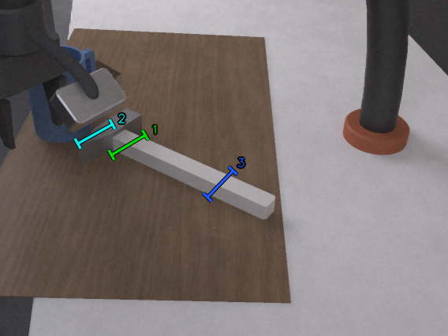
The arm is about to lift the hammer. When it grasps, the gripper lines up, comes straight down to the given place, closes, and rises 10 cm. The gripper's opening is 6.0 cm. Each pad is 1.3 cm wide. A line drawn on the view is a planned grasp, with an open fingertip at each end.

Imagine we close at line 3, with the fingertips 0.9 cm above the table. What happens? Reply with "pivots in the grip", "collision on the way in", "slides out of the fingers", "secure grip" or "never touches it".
pivots in the grip
